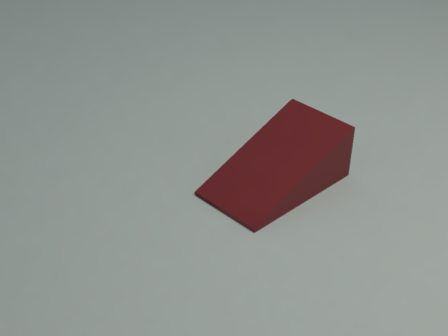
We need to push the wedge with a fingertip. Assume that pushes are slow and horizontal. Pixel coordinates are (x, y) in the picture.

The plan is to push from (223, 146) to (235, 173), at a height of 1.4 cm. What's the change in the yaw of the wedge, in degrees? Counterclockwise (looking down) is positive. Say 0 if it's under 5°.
28

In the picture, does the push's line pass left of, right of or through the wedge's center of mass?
Left of it

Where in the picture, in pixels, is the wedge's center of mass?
(287, 161)

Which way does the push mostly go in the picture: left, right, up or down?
down
